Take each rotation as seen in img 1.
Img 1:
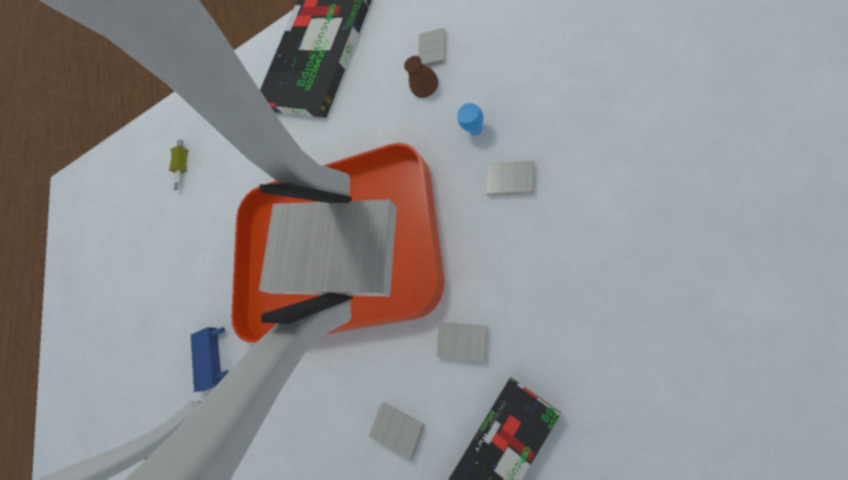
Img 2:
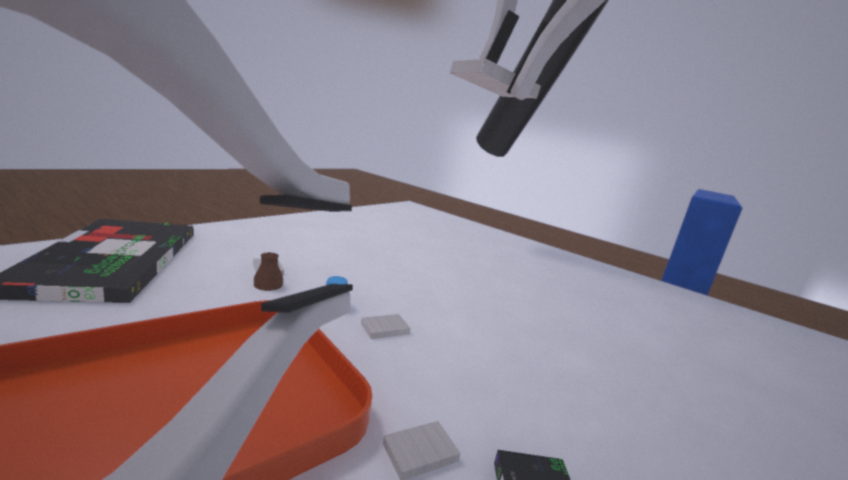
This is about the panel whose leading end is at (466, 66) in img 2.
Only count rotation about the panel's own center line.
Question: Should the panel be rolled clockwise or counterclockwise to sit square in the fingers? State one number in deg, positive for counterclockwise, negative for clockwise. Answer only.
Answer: 16.4
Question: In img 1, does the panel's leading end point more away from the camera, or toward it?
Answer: Away
